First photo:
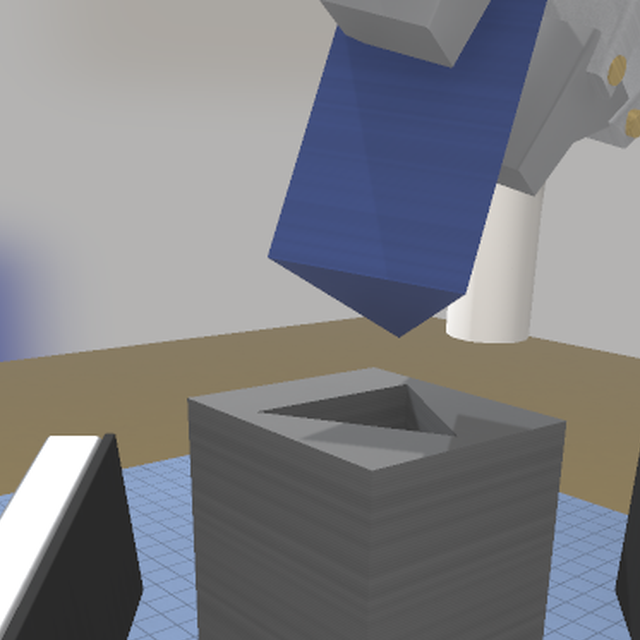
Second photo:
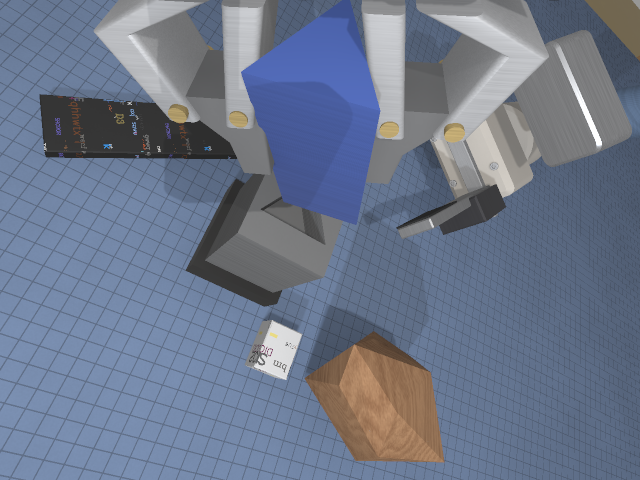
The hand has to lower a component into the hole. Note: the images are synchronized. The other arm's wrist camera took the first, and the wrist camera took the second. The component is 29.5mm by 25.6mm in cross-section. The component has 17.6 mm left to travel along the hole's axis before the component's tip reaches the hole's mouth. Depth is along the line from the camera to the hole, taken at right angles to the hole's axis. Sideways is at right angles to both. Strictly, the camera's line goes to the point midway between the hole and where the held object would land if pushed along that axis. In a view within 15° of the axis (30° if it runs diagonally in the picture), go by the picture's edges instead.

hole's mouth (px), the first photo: (373, 409)
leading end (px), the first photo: (376, 298)
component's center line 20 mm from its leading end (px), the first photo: (412, 174)
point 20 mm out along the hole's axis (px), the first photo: (377, 279)
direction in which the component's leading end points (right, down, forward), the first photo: [-0.27, 0.96, -0.10]
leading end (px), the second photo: (326, 193)
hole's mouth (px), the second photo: (301, 209)
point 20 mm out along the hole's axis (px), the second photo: (324, 193)
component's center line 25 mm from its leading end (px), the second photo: (325, 163)
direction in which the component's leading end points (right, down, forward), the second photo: [0.03, 0.29, 0.96]
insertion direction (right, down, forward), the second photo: [-0.48, 0.25, 0.84]
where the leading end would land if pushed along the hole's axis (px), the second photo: (306, 207)
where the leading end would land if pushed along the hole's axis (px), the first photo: (373, 413)
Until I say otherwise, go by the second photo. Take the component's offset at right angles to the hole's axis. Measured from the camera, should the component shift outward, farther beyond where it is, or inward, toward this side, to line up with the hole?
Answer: Inward
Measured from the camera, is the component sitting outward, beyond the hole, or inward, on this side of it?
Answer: Outward
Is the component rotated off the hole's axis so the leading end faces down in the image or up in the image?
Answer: down
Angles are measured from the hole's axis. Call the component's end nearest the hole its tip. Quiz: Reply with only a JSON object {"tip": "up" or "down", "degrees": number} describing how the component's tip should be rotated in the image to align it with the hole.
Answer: {"tip": "up", "degrees": 19}
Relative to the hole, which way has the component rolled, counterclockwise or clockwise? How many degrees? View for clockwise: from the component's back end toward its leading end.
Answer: 1° counterclockwise
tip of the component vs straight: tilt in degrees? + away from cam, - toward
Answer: +24°
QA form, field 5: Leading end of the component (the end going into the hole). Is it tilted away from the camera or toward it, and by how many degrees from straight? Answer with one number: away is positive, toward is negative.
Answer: 24°
